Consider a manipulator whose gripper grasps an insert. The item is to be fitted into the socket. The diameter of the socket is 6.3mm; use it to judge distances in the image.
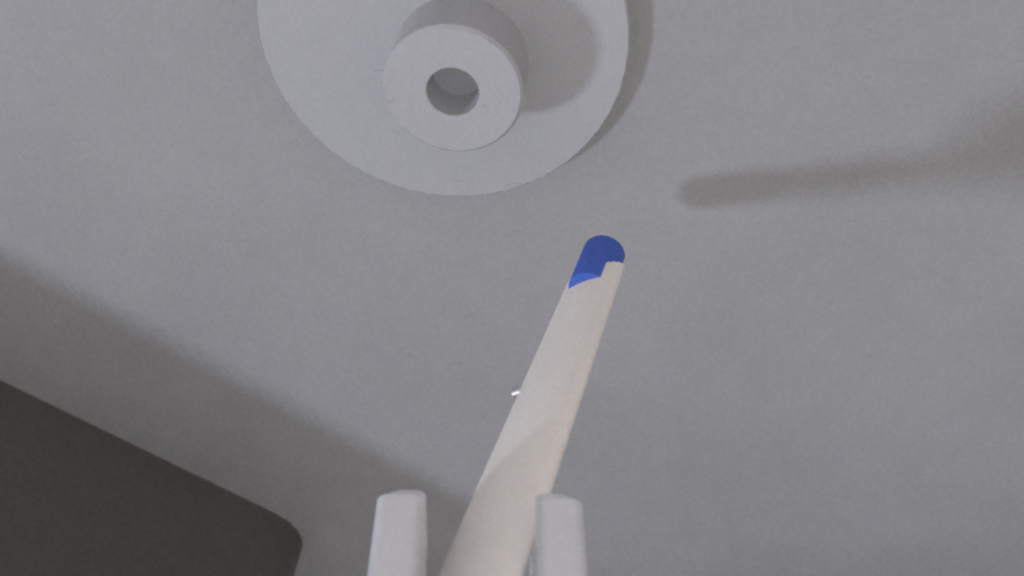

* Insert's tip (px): (604, 251)
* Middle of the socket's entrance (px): (452, 92)
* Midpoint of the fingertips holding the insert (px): (479, 520)
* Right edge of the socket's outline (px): (479, 95)
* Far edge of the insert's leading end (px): (601, 267)
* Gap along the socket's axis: 0.7 mm
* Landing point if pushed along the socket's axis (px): (604, 248)
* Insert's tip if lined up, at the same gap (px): (451, 95)
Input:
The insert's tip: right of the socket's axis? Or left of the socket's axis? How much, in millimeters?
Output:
21.2 mm right
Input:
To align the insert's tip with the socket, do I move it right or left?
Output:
Left
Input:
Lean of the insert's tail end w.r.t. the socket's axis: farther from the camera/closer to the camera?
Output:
Farther
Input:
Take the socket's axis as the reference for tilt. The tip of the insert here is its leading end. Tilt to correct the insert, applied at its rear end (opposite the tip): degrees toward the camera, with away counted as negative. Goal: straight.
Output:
2°
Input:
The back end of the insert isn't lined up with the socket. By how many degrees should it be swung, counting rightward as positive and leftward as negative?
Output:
+12°
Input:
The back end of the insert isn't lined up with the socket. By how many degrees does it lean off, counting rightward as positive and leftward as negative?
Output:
-12°
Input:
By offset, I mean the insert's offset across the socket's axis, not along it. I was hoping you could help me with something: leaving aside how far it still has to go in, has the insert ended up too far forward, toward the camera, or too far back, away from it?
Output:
back
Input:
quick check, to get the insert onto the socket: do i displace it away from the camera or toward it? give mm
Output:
toward the camera, 19.8 mm
